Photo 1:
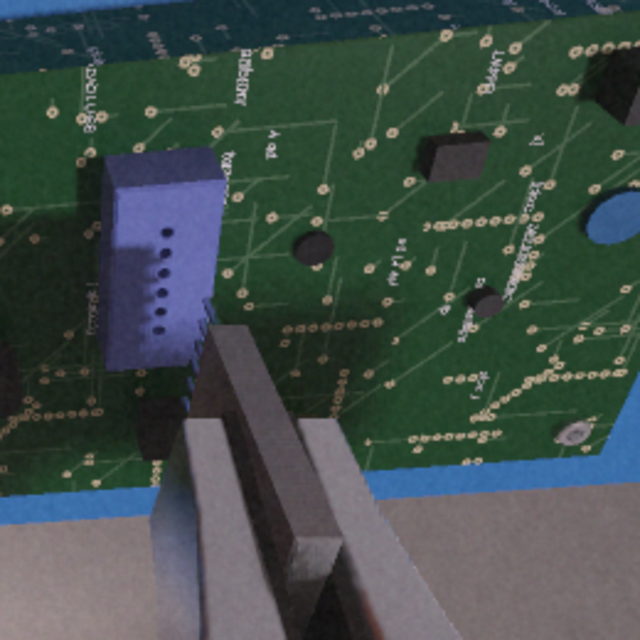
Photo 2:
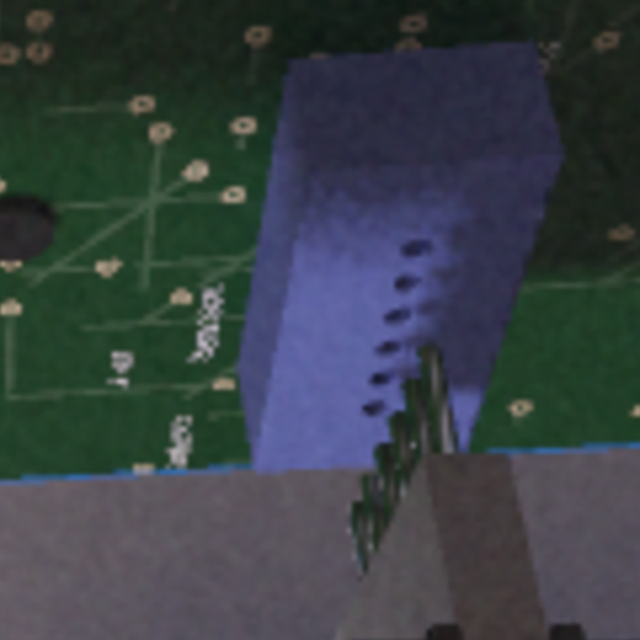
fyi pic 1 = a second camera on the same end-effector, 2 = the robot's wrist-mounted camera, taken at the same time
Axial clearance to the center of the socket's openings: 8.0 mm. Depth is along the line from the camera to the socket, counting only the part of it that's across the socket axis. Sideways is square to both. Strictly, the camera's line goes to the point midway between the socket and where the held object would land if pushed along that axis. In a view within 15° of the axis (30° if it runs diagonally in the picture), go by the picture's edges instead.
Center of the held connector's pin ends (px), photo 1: x=195, y=352
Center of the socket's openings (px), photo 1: x=162, y=284
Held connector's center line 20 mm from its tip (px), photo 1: x=247, y=489
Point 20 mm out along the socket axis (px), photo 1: x=206, y=408
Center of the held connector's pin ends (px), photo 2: x=390, y=432
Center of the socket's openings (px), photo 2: x=395, y=333
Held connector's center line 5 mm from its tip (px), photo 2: x=408, y=525
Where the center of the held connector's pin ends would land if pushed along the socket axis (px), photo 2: x=363, y=296
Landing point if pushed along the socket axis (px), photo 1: x=178, y=306
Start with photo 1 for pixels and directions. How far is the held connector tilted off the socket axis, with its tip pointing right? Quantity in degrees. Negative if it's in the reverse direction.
0
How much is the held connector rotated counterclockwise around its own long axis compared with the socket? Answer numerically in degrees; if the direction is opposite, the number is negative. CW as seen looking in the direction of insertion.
-5
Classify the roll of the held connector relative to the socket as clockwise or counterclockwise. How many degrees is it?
5 deg clockwise
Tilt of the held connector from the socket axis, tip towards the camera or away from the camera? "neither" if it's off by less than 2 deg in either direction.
neither
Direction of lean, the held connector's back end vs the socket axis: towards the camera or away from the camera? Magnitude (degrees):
1 deg towards
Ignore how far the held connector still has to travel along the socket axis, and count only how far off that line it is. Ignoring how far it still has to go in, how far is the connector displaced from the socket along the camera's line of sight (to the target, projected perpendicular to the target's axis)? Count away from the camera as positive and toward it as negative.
+3.6 mm
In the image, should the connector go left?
Yes
